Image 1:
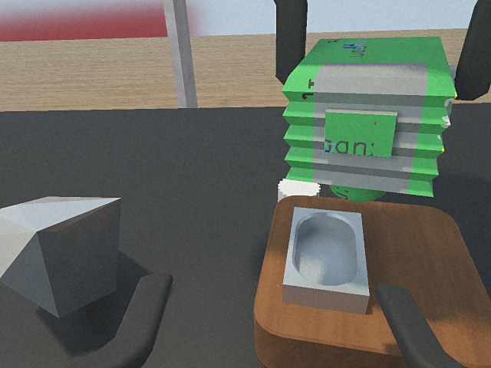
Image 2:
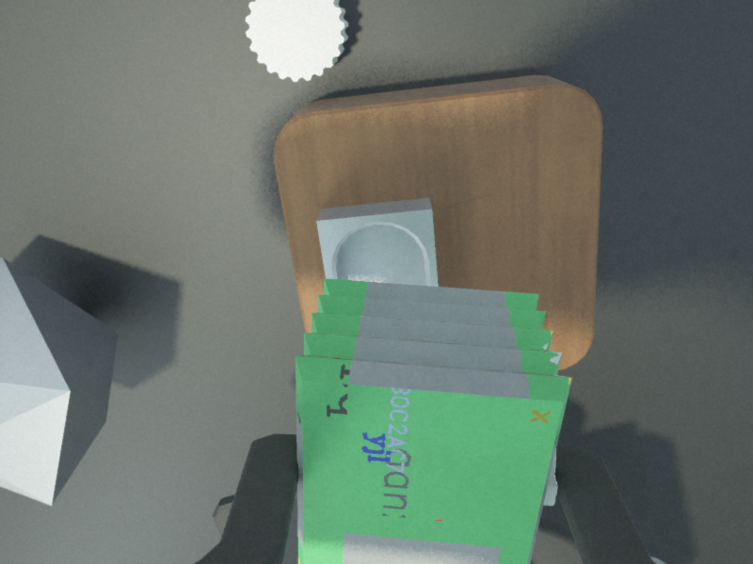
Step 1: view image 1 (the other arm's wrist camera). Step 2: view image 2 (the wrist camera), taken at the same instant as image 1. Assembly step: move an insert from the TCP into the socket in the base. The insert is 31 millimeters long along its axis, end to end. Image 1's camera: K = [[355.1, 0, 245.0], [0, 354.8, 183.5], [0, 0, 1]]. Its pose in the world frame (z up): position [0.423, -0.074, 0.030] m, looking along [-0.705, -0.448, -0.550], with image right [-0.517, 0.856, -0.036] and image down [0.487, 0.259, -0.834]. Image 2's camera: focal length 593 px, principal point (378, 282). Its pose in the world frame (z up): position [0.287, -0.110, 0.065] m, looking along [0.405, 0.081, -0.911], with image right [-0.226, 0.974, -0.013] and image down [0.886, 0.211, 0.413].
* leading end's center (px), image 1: (360, 173)
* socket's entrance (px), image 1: (326, 244)
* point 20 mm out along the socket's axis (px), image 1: (332, 192)
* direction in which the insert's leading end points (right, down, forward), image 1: [0.10, 0.83, 0.54]
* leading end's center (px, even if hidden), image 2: (421, 362)
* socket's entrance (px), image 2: (383, 296)
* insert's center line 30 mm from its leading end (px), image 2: (420, 493)
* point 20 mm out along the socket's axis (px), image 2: (383, 344)
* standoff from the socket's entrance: 27 mm
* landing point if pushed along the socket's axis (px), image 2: (414, 293)
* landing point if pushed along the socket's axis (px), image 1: (347, 247)
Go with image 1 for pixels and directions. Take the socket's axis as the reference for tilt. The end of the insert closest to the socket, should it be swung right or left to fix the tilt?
It should be swung left.
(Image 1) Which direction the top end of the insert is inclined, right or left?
It is inclined to the left.
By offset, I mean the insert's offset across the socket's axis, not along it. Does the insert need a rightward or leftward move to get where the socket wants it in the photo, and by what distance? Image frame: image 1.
Leftward, 7 mm
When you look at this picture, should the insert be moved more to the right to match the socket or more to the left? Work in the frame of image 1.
left
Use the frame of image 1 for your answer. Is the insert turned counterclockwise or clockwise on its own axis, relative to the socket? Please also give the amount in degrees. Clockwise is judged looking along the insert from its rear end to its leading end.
clockwise, 9°
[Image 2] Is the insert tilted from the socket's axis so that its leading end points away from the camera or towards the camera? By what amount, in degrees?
towards, 1°
